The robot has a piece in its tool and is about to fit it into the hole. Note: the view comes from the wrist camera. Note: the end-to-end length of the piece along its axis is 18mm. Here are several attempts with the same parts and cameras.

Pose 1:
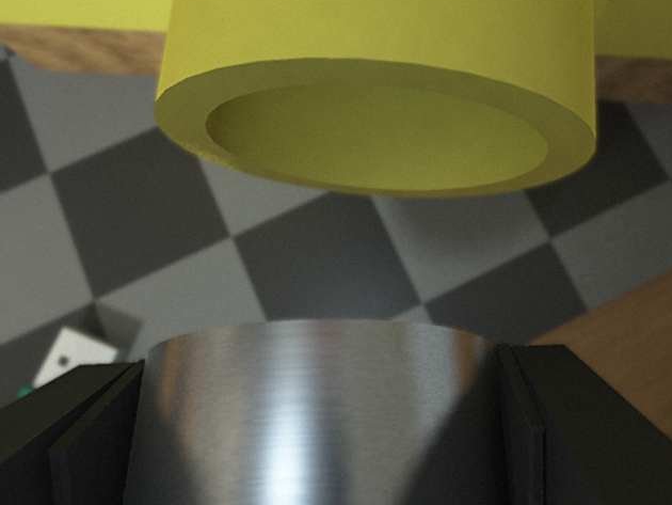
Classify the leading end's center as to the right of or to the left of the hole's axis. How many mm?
Left, 3.9 mm
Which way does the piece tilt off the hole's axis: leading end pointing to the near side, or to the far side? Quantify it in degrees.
Far side, 13°
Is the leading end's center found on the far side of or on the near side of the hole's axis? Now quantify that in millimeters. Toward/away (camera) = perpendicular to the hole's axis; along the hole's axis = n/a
Far side, 4.4 mm
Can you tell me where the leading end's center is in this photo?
x=327, y=360
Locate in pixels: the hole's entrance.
x=379, y=150
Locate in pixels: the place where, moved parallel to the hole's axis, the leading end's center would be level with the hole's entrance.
x=345, y=158
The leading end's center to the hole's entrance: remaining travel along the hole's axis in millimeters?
23.8 mm

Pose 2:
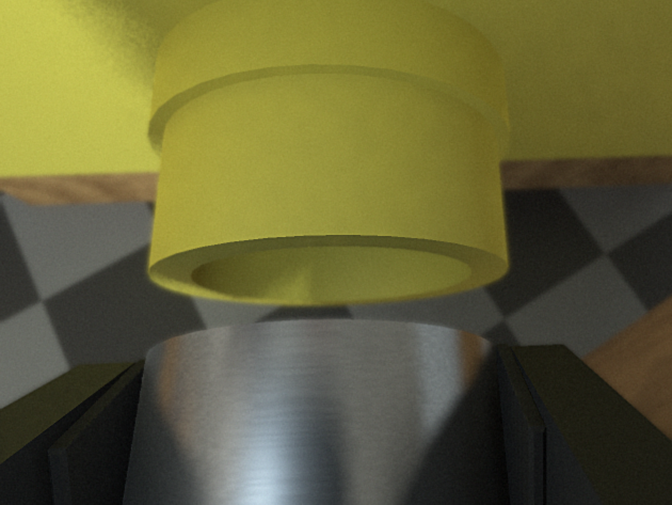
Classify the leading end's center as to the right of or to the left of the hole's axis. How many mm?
Left, 0.9 mm
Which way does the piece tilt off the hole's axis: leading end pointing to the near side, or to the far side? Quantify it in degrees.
Far side, 7°
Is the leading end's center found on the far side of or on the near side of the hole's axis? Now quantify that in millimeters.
Near side, 13.9 mm
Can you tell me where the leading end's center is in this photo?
x=327, y=360
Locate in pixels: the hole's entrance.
x=335, y=279
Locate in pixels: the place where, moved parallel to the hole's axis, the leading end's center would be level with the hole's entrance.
x=329, y=257
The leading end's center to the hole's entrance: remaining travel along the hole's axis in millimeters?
11.8 mm

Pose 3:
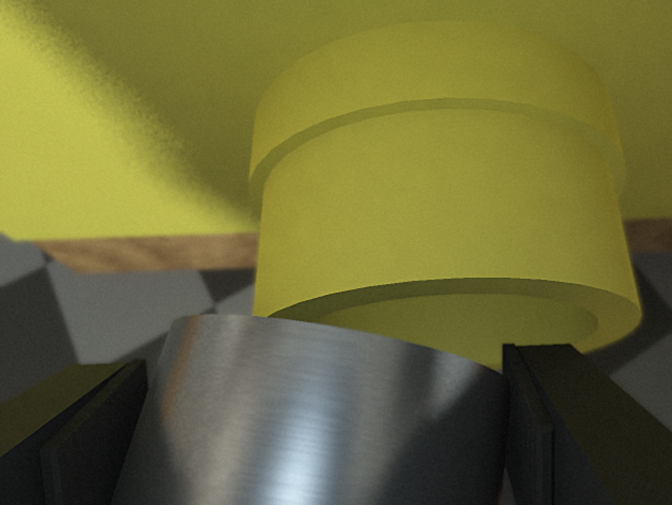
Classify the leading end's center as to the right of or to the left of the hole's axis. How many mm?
Left, 12.3 mm
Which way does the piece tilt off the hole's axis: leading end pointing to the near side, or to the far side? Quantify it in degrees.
Near side, 2°
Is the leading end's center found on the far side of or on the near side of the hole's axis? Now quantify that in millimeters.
Near side, 8.2 mm
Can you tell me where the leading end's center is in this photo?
x=343, y=361
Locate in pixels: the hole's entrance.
x=445, y=339
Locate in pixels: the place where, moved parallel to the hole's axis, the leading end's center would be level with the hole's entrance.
x=343, y=326
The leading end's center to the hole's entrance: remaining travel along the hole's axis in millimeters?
3.9 mm

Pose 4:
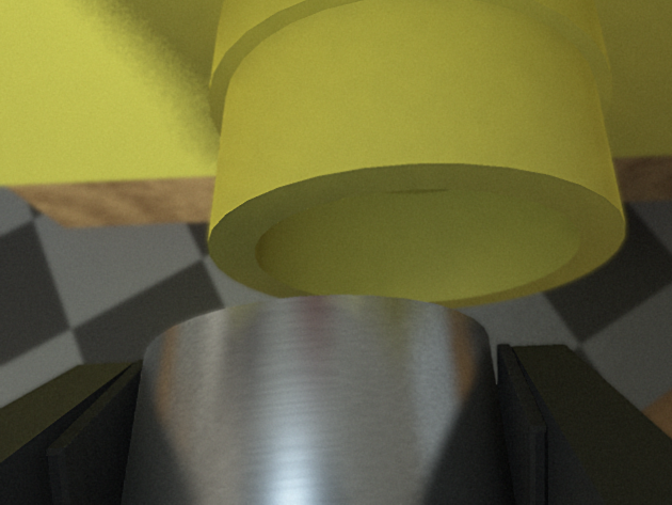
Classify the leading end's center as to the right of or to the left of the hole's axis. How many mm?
Left, 11.1 mm
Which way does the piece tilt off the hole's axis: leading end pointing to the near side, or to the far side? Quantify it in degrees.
Far side, 6°
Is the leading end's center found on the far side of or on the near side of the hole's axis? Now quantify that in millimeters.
Far side, 1.7 mm
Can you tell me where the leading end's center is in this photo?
x=324, y=360
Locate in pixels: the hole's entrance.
x=418, y=259
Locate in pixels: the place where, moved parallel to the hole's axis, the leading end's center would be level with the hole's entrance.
x=327, y=265
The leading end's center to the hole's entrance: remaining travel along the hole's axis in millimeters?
11.2 mm

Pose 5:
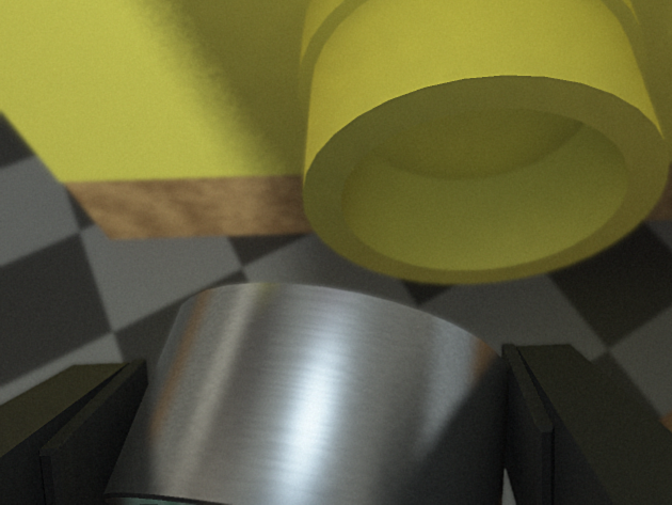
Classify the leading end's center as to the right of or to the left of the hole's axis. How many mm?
Left, 18.2 mm
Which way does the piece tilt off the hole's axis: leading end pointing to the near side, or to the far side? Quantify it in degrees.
0°
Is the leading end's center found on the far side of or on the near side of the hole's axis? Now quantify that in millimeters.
Near side, 1.0 mm
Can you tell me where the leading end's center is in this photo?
x=344, y=359
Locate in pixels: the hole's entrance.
x=483, y=204
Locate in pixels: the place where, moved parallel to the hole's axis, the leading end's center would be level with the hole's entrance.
x=348, y=207
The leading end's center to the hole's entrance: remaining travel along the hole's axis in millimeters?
20.7 mm
